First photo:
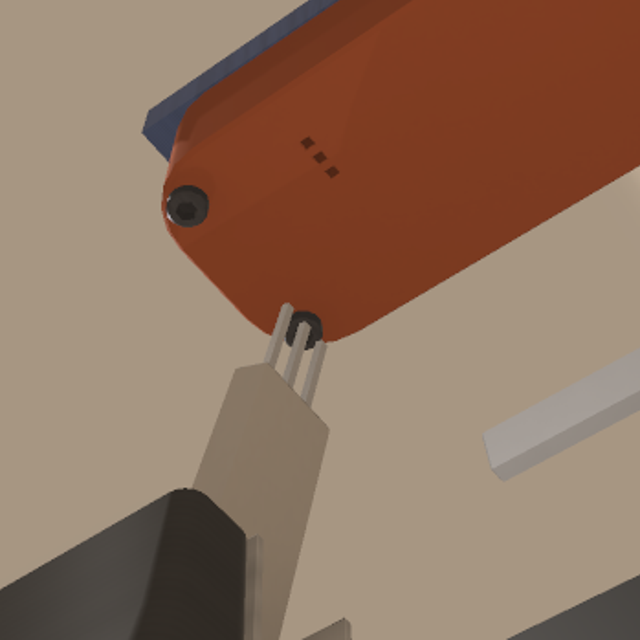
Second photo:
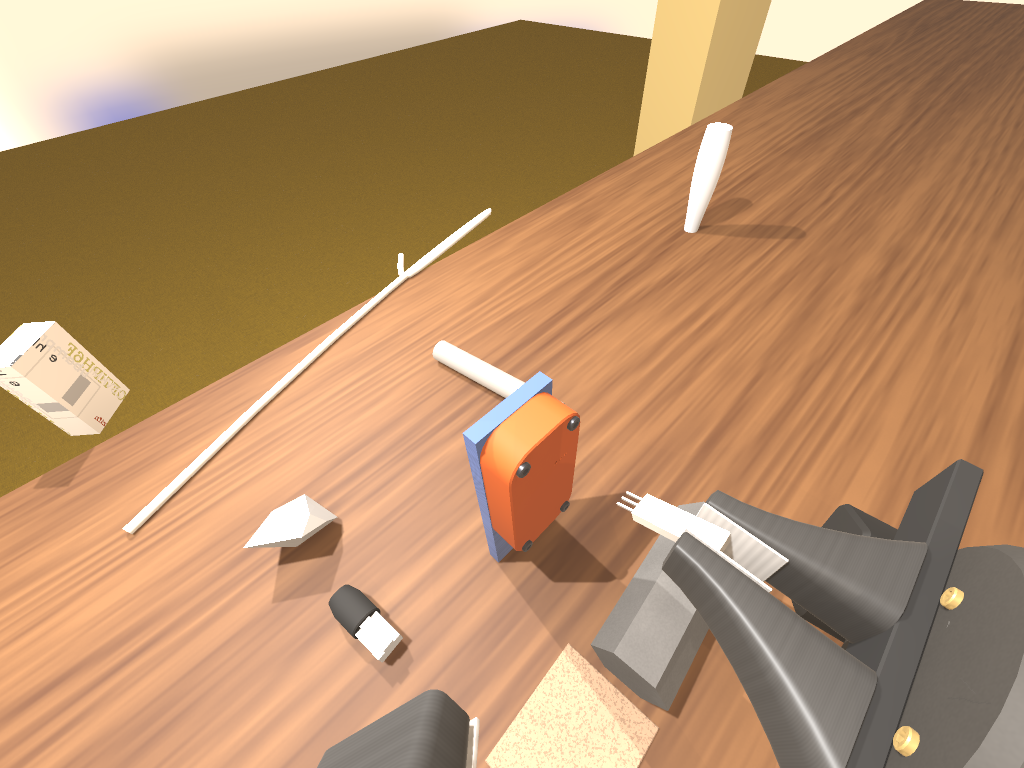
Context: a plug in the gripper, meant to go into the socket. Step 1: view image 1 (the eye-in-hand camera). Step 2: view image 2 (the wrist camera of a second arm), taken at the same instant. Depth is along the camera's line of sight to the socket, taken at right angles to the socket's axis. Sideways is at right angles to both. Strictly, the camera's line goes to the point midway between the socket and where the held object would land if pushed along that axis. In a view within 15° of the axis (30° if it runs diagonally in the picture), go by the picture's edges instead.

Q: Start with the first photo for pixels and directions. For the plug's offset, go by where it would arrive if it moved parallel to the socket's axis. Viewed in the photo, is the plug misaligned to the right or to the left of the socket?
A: Left
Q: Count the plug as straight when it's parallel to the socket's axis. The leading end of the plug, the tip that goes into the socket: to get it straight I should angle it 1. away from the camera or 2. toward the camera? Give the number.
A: 1
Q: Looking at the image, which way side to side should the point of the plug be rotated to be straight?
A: Left
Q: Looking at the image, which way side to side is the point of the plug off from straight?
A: Right
